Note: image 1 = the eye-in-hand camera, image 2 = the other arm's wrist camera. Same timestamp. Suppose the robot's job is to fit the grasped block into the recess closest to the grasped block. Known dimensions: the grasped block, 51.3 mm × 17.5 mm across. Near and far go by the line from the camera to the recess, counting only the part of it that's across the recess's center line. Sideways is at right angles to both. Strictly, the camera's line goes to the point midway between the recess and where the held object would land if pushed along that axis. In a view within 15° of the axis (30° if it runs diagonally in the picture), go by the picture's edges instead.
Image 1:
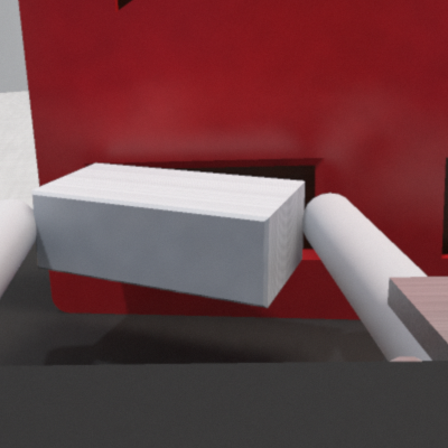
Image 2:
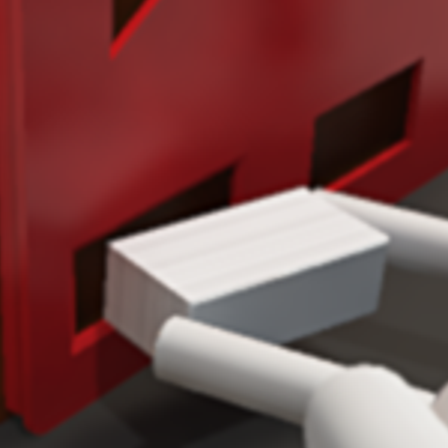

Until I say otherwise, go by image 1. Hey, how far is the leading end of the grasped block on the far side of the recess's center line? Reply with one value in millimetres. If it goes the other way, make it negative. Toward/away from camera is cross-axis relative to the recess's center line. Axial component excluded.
-3.6

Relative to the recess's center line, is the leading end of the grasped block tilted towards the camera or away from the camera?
Towards

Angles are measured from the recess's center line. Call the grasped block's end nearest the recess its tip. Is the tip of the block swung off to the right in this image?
Yes.

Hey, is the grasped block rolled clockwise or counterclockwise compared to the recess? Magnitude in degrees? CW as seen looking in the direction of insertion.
3° clockwise

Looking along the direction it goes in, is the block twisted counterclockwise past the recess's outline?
No.
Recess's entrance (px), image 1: (201, 210)
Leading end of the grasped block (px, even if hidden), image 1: (194, 207)
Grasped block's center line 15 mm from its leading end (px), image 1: (167, 227)
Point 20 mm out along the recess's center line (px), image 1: (189, 236)
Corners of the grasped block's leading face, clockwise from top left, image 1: (99, 165), (302, 183), (300, 254), (103, 228)
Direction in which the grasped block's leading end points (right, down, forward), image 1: [0.43, -0.25, 0.86]
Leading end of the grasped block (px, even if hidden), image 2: (204, 250)
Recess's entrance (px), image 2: (162, 250)
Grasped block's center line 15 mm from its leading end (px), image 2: (249, 280)
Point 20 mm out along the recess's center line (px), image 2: (237, 281)
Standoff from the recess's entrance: 11.2 mm
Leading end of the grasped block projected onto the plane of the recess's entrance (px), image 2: (163, 234)
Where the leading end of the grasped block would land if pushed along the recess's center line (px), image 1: (200, 195)
